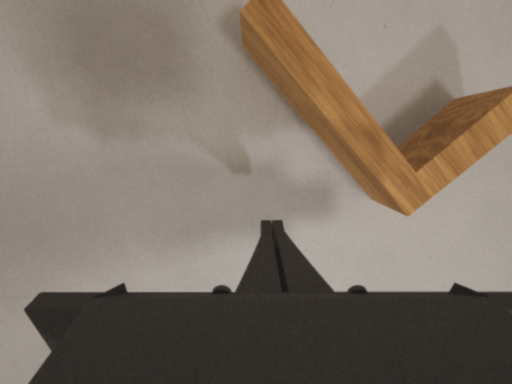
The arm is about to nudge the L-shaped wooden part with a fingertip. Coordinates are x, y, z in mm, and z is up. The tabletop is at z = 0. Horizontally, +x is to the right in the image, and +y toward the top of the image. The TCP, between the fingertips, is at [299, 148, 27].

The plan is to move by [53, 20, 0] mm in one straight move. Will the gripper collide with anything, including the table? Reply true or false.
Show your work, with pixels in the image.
Path of the gripper's tip: [271, 227] to [384, 186]
Height above the table: 27 mm to 27 mm
After 48 mm, a finger hits the L-shaped wooden part at [379, 185].
Answer: true
